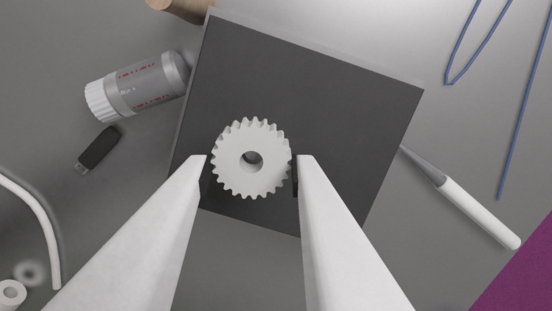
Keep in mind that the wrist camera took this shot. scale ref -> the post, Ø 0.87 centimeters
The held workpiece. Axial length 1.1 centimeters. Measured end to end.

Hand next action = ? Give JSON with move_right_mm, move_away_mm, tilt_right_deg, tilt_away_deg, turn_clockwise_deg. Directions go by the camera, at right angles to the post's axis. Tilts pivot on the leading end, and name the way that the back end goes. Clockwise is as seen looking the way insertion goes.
{"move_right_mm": 0.3, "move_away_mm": -0.1, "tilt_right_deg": 0, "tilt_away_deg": 0, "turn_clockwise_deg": 0}

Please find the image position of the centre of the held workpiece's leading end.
(252, 153)

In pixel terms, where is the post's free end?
(253, 151)

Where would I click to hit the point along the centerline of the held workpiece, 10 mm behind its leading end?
(251, 161)

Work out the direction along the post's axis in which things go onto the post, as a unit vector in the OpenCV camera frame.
[0.00, -0.31, 0.95]

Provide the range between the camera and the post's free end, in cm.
16.8 cm

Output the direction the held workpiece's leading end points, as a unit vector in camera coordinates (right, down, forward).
[0.00, -0.31, 0.95]

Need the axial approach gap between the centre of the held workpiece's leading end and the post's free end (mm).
3.4 mm

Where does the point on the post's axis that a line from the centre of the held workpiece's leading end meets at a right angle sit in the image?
(253, 153)

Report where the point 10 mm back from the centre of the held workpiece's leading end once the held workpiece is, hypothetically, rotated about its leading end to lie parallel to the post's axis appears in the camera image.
(251, 161)

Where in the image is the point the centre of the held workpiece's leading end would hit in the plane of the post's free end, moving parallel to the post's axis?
(253, 151)
